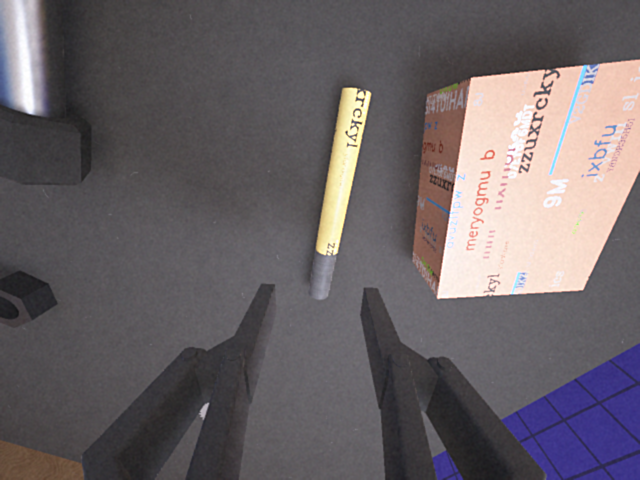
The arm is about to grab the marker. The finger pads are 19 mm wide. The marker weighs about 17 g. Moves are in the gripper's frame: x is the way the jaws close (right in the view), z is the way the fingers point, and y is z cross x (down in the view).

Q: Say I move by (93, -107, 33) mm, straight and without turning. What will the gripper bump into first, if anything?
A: The box

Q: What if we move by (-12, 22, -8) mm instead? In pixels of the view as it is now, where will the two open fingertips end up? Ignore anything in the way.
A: (252, 339) and (337, 342)

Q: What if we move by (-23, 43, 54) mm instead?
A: (263, 297) and (319, 299)

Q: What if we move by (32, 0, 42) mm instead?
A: (332, 261) and (398, 263)
